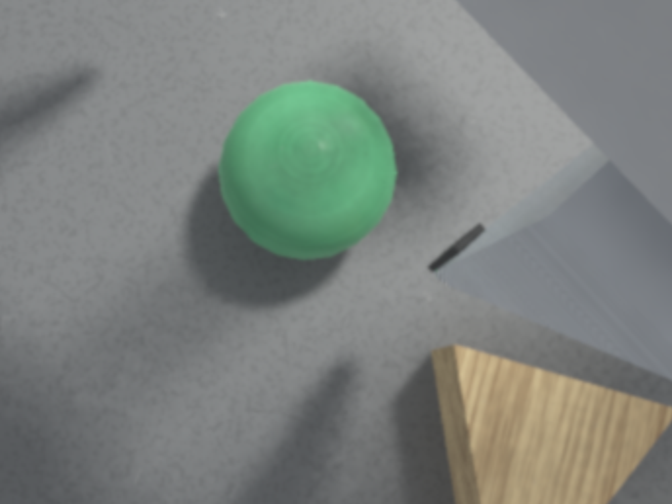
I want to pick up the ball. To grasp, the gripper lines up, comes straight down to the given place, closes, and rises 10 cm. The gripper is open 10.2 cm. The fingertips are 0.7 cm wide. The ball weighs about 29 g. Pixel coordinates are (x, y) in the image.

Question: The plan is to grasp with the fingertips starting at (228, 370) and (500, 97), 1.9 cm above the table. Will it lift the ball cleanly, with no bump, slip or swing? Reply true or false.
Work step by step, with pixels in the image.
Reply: Way in: clear.
The fingers overlap it by 1.7 cm from their tips.
They only catch its edge, so the first finger pushes it aside.
Answer: false
